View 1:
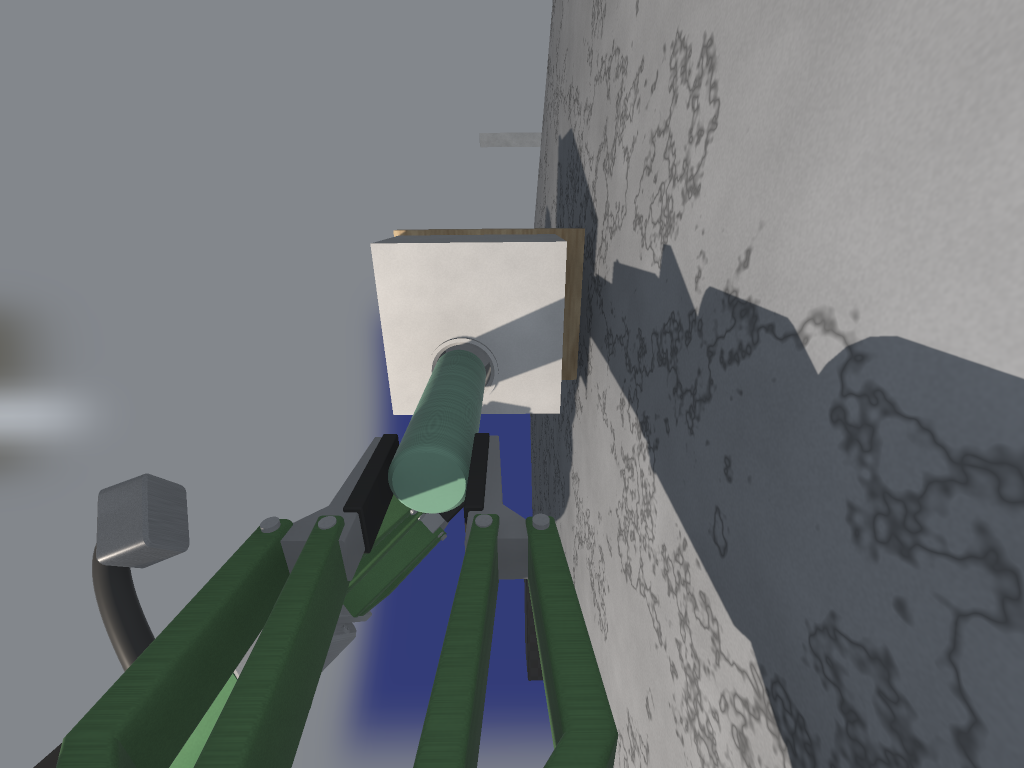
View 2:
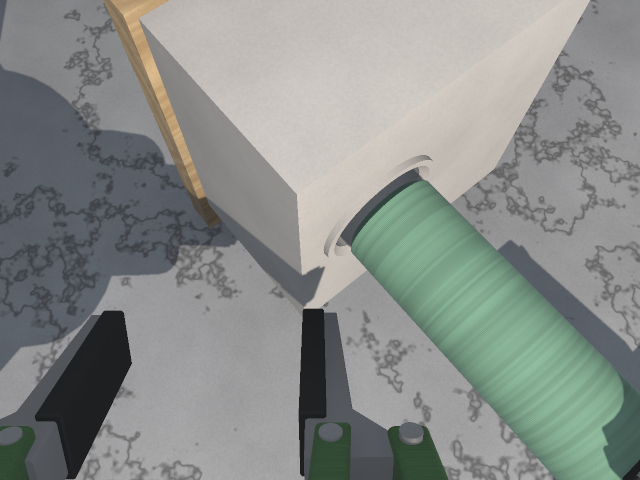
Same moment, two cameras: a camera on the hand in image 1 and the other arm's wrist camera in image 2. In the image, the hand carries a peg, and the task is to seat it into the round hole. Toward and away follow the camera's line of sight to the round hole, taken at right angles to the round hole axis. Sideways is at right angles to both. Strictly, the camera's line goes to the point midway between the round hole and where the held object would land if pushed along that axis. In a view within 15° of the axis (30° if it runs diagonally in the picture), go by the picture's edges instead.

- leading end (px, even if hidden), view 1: (460, 372)
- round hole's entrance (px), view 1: (463, 372)
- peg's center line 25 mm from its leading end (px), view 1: (455, 391)
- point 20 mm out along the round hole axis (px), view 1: (459, 386)
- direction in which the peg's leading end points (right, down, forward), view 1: [-0.01, -0.39, 0.92]
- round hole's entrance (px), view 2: (382, 212)
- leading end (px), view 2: (385, 213)
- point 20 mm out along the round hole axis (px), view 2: (431, 264)
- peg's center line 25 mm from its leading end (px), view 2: (448, 279)
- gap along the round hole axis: 1.0 mm
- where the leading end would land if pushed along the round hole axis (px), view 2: (383, 210)
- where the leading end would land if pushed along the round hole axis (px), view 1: (460, 372)
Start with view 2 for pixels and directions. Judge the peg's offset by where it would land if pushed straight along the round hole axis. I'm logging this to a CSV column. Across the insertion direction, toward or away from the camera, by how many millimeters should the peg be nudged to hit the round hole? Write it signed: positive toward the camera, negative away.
-1.2
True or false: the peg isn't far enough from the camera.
True
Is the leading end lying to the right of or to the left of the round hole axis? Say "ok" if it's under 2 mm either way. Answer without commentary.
ok
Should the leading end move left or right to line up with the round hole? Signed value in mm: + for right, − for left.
-0.5
